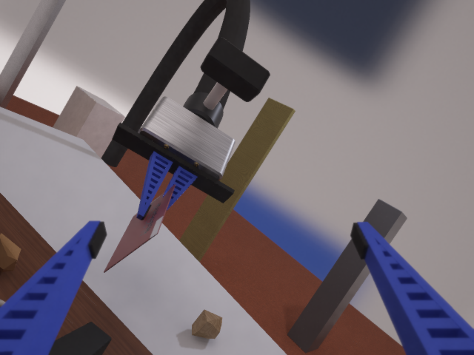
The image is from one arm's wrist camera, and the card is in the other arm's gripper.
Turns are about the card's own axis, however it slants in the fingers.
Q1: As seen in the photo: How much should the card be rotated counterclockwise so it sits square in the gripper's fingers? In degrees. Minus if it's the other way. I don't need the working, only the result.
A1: 18
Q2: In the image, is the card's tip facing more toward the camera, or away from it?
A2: Toward
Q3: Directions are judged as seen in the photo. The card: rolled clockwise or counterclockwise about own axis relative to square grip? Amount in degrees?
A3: Clockwise, 18°
